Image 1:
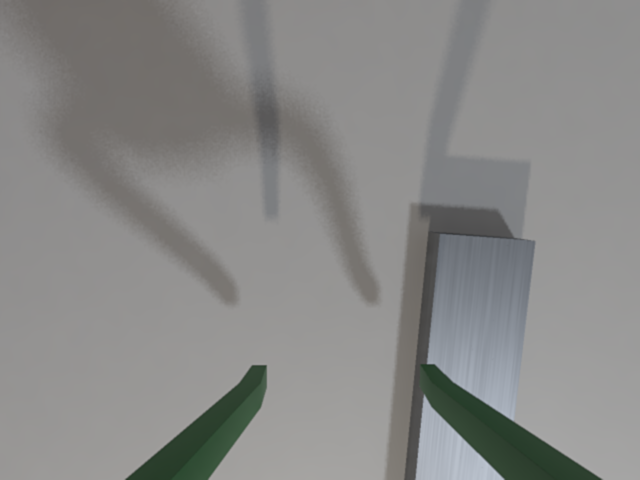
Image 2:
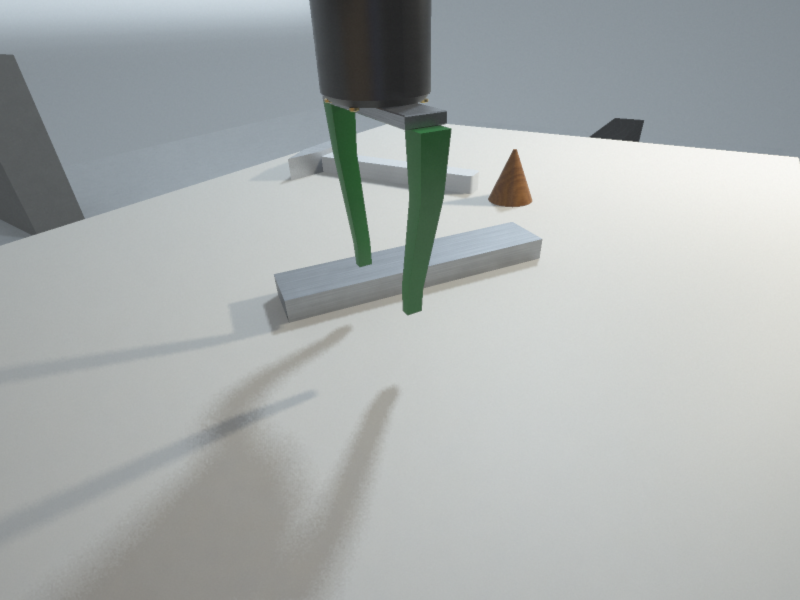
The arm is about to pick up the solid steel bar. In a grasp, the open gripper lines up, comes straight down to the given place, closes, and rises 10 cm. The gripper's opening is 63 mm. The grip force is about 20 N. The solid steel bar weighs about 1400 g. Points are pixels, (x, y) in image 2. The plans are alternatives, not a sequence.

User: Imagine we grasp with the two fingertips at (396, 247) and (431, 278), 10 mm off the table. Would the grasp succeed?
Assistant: Yes.

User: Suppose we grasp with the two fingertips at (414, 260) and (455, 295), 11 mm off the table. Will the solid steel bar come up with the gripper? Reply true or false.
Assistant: false

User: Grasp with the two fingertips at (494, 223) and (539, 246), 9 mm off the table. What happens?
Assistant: A finger hits the solid steel bar on the way in.

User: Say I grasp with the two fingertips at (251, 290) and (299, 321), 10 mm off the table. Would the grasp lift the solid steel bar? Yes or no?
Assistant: No

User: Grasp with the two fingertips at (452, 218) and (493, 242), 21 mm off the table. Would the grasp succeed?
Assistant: No

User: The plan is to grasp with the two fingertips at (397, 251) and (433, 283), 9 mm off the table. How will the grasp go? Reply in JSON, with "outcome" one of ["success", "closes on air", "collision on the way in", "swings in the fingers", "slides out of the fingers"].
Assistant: {"outcome": "success"}

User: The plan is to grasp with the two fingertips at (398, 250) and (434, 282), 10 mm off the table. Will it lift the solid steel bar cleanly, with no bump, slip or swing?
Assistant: Yes
